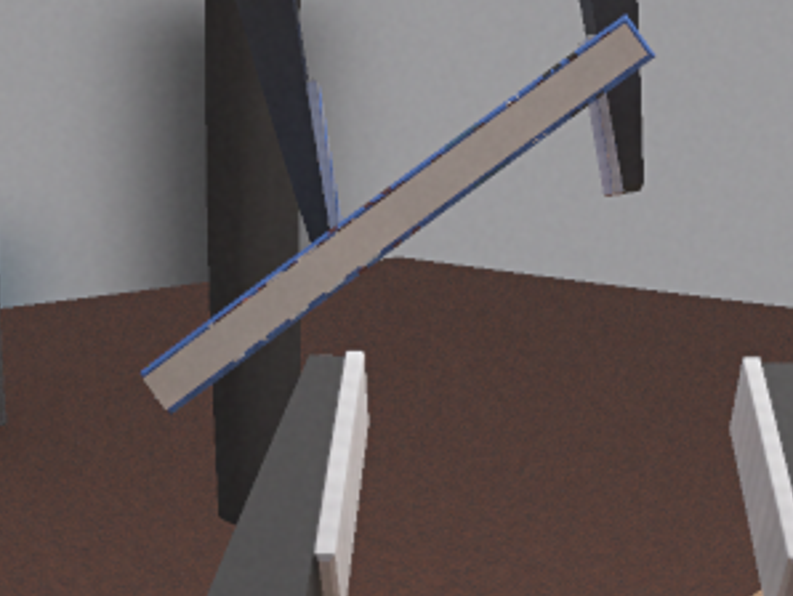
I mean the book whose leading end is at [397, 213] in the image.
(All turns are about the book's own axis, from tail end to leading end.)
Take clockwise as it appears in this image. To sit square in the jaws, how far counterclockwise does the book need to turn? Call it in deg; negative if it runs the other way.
-27
